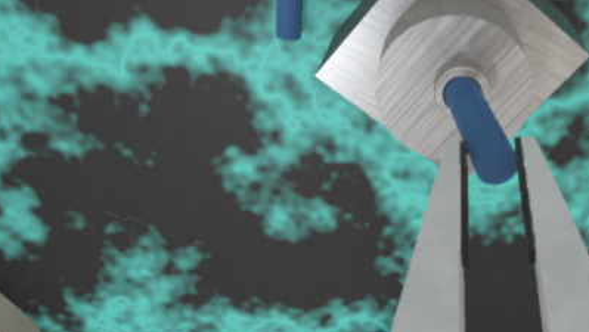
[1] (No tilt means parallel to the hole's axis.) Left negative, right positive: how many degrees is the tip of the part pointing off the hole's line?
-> -8°
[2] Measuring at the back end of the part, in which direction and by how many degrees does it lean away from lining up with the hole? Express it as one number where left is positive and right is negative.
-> -8°
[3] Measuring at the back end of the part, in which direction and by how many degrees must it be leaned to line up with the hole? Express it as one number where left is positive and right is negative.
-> +8°
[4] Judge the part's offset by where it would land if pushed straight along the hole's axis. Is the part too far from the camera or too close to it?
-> Too close to the camera, by 6.1 mm.
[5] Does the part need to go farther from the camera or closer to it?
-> Farther from the camera, by 6.1 mm.
